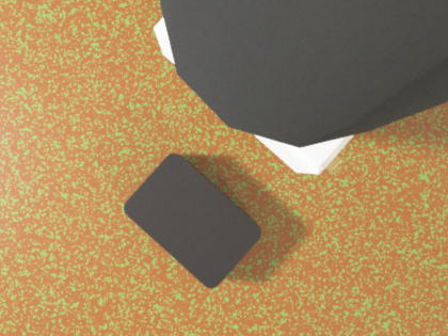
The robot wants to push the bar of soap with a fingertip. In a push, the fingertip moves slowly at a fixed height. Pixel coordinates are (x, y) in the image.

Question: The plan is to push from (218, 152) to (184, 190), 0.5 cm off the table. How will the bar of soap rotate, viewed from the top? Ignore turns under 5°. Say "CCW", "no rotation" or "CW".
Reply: CCW
